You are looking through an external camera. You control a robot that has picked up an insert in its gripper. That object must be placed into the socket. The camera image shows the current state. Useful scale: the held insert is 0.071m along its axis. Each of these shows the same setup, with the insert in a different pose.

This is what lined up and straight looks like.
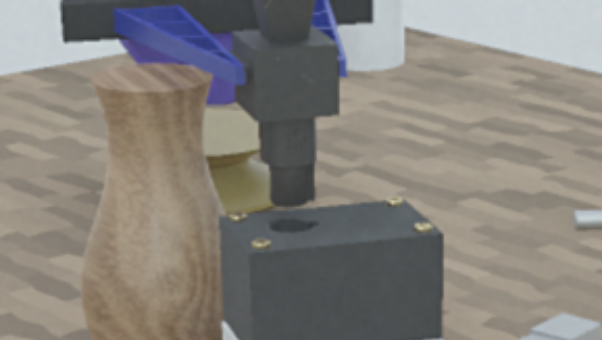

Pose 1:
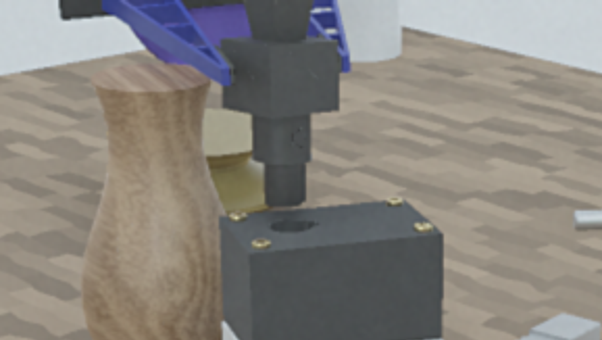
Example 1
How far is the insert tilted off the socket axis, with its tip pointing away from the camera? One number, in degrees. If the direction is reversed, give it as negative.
-6.3
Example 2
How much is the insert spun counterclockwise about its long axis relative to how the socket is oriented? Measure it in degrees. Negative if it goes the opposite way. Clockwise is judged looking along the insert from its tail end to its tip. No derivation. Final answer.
20.9
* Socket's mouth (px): [290, 225]
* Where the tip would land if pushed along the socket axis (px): [283, 219]
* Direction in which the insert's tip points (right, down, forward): [-0.01, 0.94, 0.35]
